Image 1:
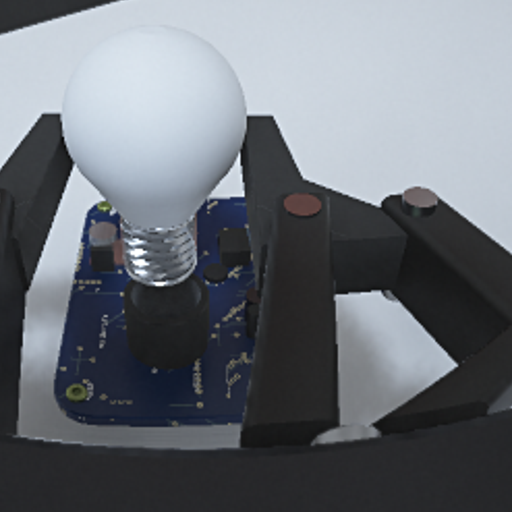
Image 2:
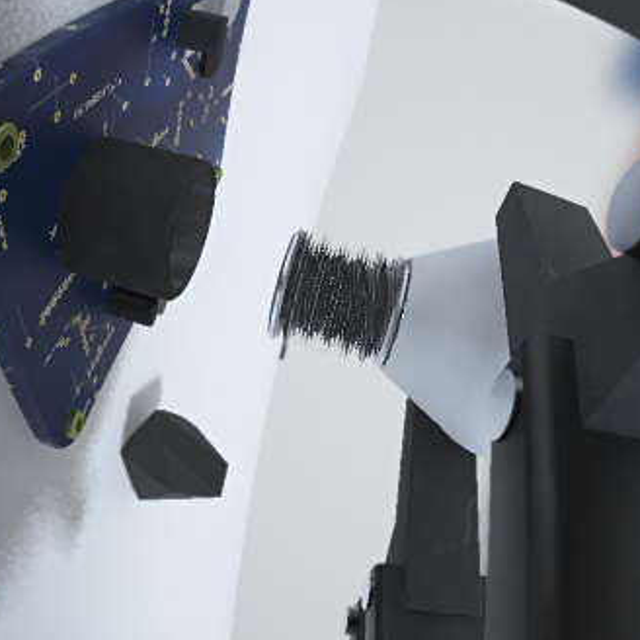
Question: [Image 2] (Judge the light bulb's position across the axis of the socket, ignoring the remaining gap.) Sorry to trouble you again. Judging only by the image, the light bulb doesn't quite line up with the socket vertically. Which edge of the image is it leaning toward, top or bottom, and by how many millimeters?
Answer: Bottom, 3.0 mm

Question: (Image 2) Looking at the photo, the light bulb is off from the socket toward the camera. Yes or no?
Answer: Yes

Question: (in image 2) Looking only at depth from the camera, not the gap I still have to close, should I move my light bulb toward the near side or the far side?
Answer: Toward the far side.

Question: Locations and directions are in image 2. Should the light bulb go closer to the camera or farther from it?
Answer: Farther
